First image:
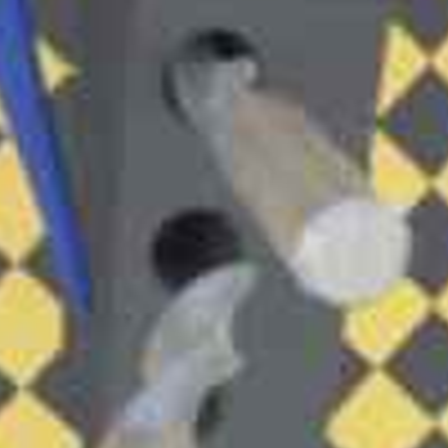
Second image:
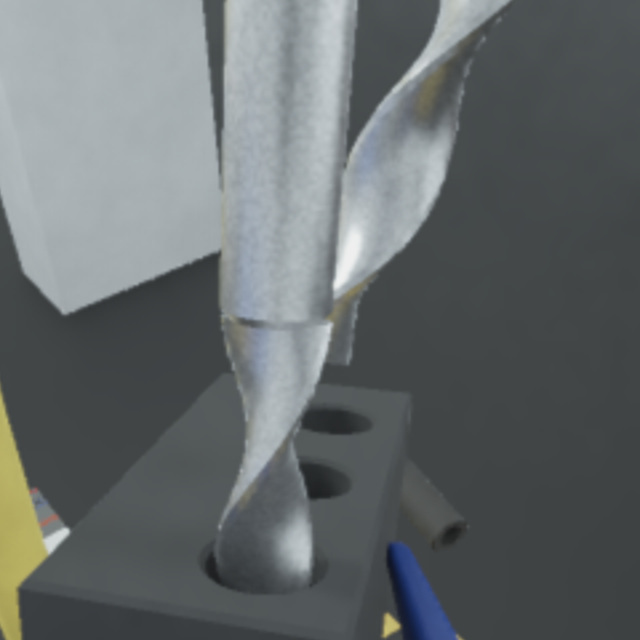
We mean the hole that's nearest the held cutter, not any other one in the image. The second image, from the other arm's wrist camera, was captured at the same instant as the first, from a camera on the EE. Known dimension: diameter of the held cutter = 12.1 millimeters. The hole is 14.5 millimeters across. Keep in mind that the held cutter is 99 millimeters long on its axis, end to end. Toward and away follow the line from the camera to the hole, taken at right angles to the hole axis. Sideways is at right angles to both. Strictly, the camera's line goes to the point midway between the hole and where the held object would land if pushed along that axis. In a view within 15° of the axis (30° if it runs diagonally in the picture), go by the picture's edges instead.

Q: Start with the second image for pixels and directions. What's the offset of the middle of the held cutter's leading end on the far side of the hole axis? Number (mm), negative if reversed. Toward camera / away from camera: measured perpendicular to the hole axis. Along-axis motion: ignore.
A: -2
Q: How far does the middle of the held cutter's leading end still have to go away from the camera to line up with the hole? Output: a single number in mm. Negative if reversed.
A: 2
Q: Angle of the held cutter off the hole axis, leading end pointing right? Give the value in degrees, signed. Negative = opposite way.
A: -20
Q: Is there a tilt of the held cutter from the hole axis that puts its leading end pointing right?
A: No
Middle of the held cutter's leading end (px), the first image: (220, 288)
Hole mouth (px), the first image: (196, 254)
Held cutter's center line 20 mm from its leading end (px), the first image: (198, 345)
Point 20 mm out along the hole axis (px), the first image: (222, 302)
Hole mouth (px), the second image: (304, 476)
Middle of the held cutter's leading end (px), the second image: (313, 352)
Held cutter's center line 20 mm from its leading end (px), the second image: (377, 212)
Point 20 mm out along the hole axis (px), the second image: (313, 345)
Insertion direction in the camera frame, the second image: [-0.03, 0.90, 0.44]
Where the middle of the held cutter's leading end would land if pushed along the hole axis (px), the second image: (304, 481)
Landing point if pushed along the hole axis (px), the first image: (195, 242)
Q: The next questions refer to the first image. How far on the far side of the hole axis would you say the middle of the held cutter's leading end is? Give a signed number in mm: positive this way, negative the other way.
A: -2
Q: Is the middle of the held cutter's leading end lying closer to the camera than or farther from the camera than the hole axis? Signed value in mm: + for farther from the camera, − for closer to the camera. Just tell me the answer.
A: -2
